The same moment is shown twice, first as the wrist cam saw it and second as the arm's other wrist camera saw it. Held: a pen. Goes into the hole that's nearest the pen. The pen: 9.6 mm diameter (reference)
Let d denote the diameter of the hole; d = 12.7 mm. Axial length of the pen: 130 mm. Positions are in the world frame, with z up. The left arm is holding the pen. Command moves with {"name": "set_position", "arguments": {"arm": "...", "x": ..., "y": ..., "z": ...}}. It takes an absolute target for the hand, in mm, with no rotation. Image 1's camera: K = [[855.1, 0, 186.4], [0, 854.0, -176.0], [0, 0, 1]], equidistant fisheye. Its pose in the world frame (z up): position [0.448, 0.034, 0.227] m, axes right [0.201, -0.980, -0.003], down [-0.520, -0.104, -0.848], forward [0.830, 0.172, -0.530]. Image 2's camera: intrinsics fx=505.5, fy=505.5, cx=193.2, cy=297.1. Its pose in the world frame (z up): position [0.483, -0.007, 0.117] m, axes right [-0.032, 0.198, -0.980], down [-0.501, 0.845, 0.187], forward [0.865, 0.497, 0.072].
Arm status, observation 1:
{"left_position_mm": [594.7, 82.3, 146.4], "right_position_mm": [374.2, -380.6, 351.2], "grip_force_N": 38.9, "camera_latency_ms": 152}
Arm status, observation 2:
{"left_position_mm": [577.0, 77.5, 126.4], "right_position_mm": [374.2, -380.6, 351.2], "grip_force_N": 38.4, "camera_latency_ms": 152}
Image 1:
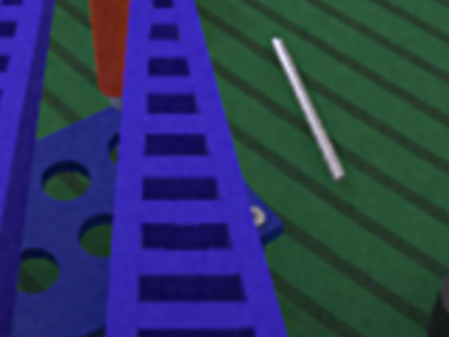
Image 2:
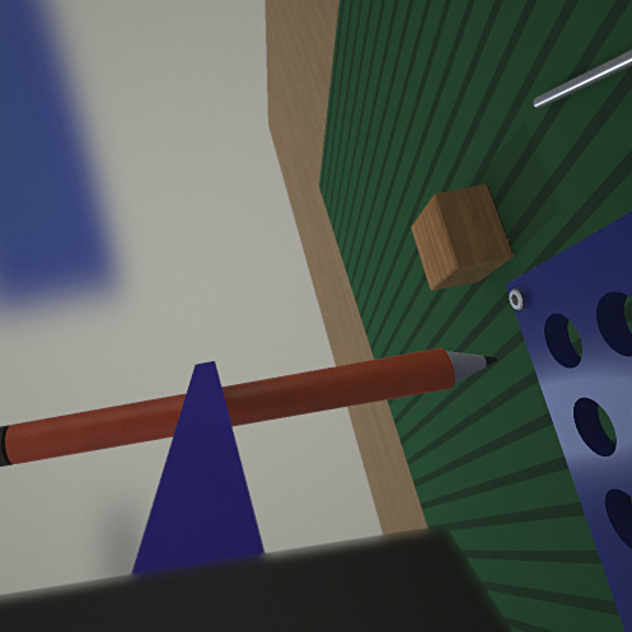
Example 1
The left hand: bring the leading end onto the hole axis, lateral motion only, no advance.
{"name": "set_position", "arguments": {"arm": "left", "x": 577.3, "y": 75.7, "z": 126.4}}
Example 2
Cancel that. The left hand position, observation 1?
[594.7, 82.3, 146.4]
